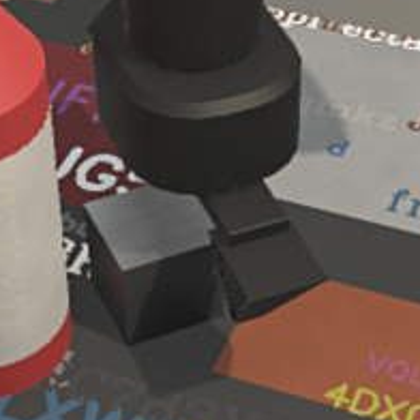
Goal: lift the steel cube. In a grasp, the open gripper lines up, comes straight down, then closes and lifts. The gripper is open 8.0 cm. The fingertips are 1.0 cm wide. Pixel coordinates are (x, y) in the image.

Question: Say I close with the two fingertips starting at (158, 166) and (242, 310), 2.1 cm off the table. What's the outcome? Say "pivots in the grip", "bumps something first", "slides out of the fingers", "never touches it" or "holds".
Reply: holds
